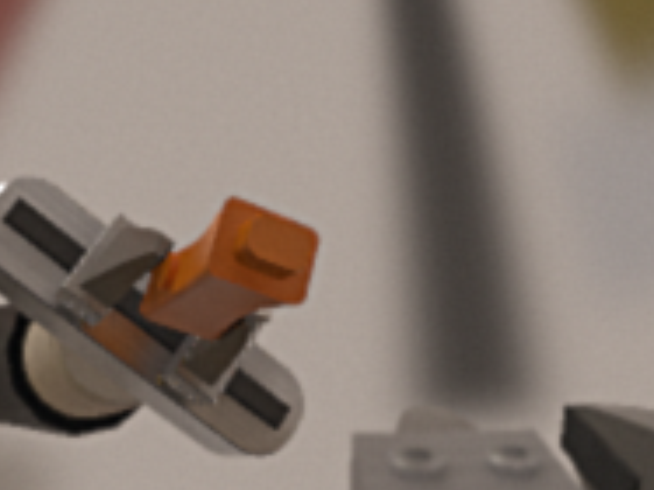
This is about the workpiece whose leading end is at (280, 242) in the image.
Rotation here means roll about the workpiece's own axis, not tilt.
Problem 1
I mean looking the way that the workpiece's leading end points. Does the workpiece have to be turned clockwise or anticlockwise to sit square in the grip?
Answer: anticlockwise
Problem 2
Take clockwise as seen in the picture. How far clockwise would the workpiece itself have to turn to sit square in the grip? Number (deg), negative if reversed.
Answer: 19
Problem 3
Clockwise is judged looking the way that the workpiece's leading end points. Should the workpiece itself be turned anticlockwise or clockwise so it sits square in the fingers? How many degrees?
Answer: anticlockwise, 19°
